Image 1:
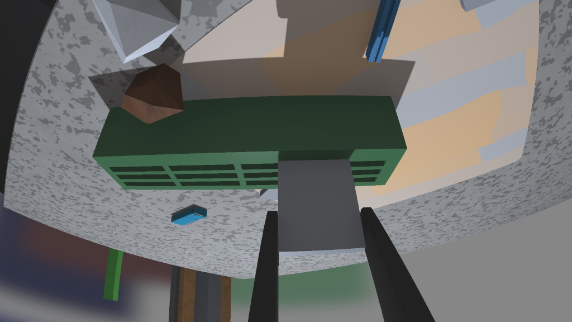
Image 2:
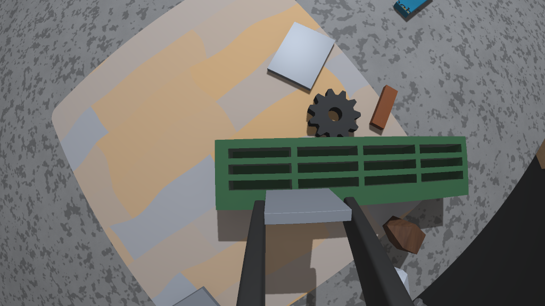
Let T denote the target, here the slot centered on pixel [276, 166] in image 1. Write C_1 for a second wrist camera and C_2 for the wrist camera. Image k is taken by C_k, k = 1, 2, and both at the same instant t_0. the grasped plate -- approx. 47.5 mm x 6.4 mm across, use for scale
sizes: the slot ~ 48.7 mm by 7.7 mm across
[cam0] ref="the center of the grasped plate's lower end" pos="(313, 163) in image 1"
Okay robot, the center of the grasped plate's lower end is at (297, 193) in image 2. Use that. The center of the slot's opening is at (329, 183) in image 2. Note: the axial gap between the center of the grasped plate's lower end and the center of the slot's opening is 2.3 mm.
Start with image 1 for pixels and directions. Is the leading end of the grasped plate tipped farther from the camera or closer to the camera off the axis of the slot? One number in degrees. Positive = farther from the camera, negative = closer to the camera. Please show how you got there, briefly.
If it were straight, the grasped plate would be seen about 60° from end-on
It's seen about 51° from end-on
Its rear end leans 60 - 51 = 9° closer to the camera, so its leading end points farther from the camera
Final answer: +9
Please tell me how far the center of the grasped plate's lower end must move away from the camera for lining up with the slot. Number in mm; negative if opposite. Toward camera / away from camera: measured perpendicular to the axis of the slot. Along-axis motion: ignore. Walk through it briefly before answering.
Image 1: leading end at (313, 163), slot at (276, 166)
Image 2: leading end at (297, 193), slot at (329, 183)
Let g be the gap along the axis, d the offset away from image 1's camera, and s the offset to the right in image 1
s ≈ 25.4 mm
In image 1 it looks -1.9 mm out along the axis: 0.87 g + 0.5 d - 0.04 s = -1.9
In image 2 it looks 9.5 mm across the axis (down is positive): -0.99 d + 0.14 s = 9.5
Solving: g = 2.4 mm, d = -6.0 mm
Final answer: +6.0
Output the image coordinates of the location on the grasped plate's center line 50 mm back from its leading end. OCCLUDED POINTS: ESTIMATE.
(320, 231)
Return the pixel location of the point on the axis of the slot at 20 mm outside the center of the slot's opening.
(276, 192)
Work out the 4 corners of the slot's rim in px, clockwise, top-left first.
(240, 164), (312, 162), (311, 168), (242, 169)
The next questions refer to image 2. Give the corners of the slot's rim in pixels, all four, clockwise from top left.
(298, 179), (358, 176), (359, 186), (298, 189)
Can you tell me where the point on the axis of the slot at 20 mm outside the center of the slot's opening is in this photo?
(335, 183)
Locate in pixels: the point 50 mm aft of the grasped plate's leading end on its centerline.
(305, 211)
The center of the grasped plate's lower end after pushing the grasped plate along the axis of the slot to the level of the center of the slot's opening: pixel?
(297, 193)
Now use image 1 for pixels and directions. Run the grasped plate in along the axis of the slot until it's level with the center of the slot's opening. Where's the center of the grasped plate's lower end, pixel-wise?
(313, 160)
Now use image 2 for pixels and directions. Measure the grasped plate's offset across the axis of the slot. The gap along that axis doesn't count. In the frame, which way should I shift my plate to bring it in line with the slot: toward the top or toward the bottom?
top
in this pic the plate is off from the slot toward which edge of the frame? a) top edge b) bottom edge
b
